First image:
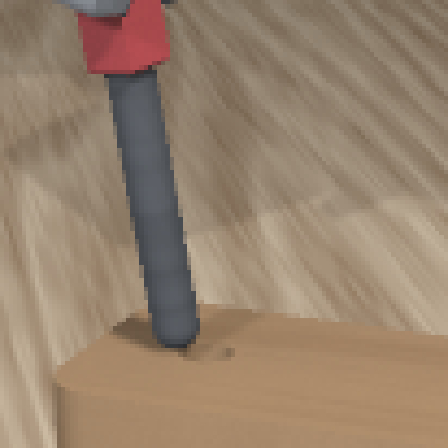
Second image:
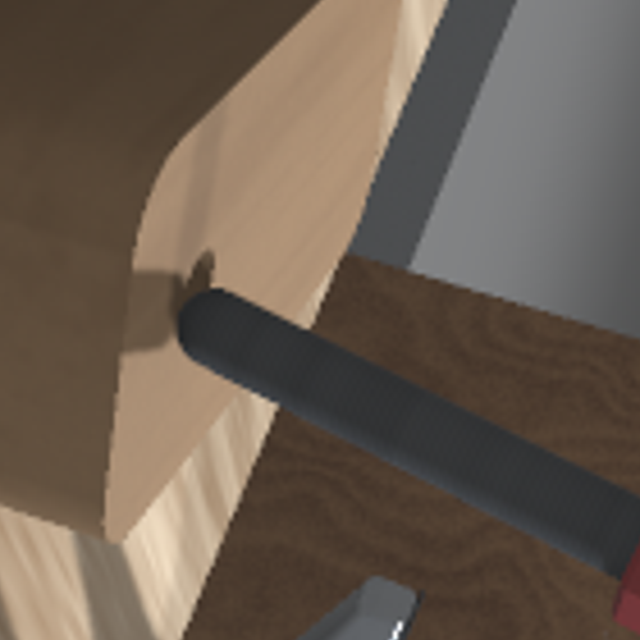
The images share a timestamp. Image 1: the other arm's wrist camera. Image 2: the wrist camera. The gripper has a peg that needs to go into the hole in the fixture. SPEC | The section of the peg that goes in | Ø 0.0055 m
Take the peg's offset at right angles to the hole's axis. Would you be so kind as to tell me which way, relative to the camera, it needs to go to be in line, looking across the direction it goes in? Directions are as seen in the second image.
Away from the camera
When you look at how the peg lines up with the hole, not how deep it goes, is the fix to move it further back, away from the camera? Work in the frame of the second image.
Yes
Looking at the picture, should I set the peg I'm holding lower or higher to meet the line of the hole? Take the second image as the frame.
higher
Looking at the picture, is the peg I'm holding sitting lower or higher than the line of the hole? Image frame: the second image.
lower
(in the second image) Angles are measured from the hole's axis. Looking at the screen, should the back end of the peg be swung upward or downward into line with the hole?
upward
